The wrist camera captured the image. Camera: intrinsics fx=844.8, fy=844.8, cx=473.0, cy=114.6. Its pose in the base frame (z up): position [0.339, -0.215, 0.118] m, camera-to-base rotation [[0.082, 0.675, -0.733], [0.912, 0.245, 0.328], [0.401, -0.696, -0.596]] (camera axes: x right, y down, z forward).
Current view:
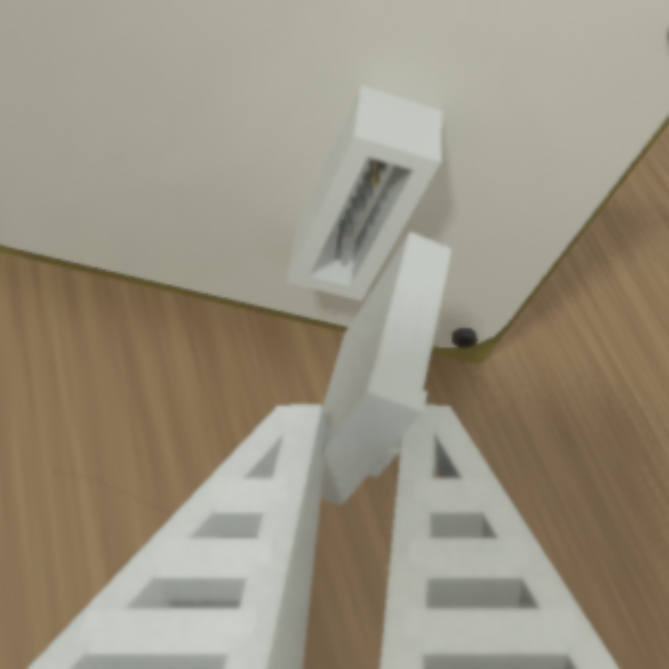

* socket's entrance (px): [358, 226]
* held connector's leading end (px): [394, 292]
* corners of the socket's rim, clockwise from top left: [367, 156], [413, 169], [350, 286], [308, 276]
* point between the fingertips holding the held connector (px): [365, 418]
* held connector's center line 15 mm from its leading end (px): [365, 408]
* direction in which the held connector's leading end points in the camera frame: [0.14, -0.65, 0.74]

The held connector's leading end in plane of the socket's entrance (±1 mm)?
no
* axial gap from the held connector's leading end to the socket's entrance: 0.9 cm
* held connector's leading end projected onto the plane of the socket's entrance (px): [398, 235]
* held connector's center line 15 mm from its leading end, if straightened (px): [387, 408]

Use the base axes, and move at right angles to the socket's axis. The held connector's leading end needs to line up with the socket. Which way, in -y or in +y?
-y

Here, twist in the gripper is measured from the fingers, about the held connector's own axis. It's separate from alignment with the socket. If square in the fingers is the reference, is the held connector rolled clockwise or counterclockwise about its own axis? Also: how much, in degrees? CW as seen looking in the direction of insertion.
24° clockwise

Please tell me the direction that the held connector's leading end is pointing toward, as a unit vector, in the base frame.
[-0.97, 0.21, 0.07]

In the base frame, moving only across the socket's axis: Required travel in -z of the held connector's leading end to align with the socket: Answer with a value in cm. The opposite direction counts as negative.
0.0

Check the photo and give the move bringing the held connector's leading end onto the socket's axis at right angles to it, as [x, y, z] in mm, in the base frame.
[-0.4, -5.3, -0.2]

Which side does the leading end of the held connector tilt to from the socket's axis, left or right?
right

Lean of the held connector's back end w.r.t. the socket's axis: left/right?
left

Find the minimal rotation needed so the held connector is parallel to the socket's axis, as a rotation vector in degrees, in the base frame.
[0, -4, 8]

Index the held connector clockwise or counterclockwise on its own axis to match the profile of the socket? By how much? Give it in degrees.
1° counterclockwise

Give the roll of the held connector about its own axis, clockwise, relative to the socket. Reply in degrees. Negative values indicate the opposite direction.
1

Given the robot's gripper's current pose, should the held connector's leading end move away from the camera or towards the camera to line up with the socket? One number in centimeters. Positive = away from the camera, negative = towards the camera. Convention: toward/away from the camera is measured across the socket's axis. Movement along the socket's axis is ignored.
-0.1

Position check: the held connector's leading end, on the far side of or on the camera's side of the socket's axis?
far side
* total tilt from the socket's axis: 9°
